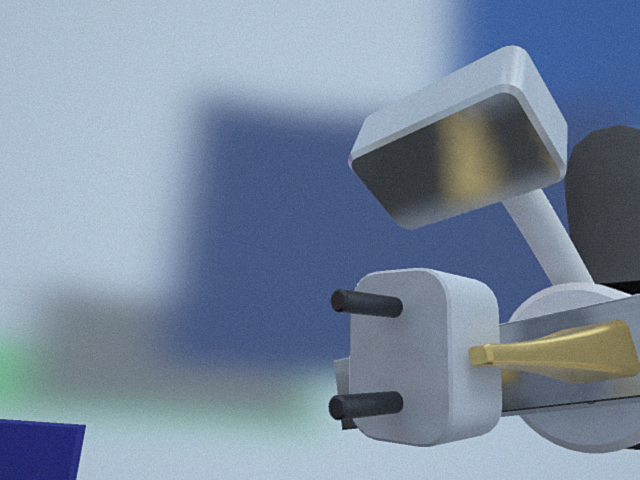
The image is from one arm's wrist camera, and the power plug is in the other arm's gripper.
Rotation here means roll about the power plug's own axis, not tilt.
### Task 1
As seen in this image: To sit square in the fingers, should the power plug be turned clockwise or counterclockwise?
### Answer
counterclockwise
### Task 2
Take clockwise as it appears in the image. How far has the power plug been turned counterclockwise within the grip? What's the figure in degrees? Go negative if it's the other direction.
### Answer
-11
